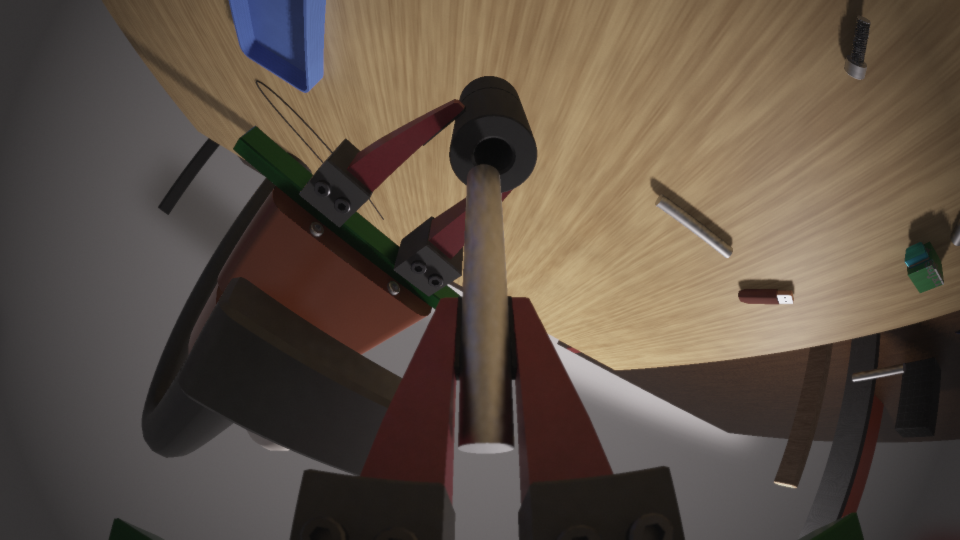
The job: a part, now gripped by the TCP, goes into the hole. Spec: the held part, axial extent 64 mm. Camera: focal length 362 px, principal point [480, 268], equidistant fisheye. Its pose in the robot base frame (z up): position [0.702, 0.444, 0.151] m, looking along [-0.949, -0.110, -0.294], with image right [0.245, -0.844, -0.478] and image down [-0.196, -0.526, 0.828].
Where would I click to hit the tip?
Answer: [483, 177]
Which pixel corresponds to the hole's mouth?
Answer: [493, 156]
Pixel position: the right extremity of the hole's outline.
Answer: [512, 155]
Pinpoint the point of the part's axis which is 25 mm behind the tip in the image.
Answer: [484, 251]
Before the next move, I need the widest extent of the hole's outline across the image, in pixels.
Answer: 39 px
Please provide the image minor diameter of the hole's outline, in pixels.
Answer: 35 px
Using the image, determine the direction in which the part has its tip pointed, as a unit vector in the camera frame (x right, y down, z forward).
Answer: [0.00, -0.77, 0.64]
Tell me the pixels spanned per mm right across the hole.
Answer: 4.0
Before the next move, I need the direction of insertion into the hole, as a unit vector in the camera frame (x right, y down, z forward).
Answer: [0.00, -0.67, 0.74]
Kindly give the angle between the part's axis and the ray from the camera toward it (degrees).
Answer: 36°
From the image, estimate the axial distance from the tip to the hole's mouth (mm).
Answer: 3 mm
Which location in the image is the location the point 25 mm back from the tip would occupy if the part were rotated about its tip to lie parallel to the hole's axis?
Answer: [484, 237]
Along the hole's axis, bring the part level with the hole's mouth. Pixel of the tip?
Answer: [483, 172]
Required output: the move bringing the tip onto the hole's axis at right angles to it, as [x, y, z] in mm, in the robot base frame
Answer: [4.2, 0.0, -3.1]
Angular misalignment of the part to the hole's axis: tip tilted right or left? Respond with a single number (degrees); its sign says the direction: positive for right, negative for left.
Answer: 0
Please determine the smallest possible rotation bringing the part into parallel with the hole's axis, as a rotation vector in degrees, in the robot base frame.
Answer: [-2, 7, 4]
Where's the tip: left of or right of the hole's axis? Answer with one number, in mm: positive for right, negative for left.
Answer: -3
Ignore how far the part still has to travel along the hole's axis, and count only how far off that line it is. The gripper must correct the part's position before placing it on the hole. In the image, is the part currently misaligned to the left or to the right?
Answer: To the left
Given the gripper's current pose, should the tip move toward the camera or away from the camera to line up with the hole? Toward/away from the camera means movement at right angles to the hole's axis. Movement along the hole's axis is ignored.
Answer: Toward
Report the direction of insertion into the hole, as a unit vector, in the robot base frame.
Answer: [-0.57, 0.27, -0.77]
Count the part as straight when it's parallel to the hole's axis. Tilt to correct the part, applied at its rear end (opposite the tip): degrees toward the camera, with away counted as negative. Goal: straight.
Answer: 8°
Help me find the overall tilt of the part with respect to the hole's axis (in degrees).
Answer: 8°
